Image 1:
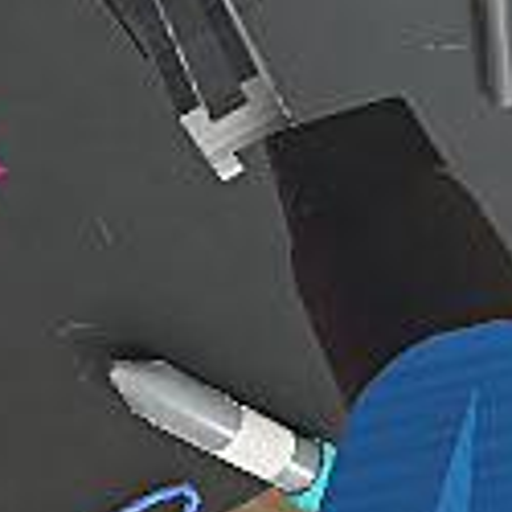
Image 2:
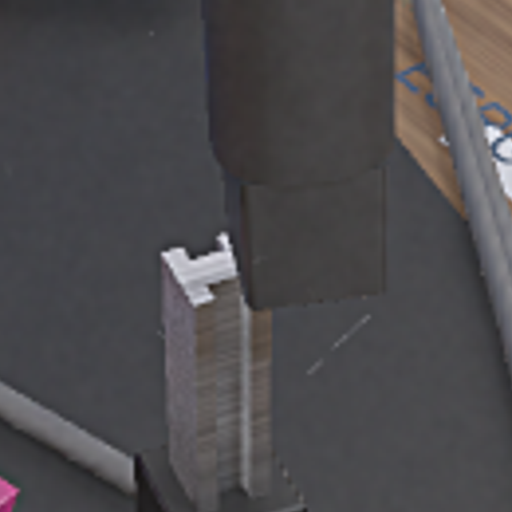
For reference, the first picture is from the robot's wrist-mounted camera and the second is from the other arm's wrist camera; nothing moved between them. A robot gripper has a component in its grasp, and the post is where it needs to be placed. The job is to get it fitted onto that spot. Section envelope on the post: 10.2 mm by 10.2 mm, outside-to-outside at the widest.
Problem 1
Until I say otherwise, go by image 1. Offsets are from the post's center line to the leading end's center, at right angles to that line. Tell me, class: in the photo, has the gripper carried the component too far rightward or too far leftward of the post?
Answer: It has carried it too far rightward.
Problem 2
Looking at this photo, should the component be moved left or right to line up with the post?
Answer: It should be moved left.
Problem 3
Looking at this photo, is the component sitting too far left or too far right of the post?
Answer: It's sitting too far right.
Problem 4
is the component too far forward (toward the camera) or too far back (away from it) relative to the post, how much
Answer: too far back, 8.3 mm
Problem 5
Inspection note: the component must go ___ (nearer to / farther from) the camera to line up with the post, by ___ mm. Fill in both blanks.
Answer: Nearer to, 8.3 mm
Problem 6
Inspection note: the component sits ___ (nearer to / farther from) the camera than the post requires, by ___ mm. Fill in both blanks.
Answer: Farther from, 8.3 mm
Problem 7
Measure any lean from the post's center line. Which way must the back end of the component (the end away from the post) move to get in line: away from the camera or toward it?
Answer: Away from the camera
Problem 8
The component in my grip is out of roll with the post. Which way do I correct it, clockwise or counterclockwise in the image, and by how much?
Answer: Counterclockwise, by 14.5°.
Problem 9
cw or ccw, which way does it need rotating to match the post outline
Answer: ccw
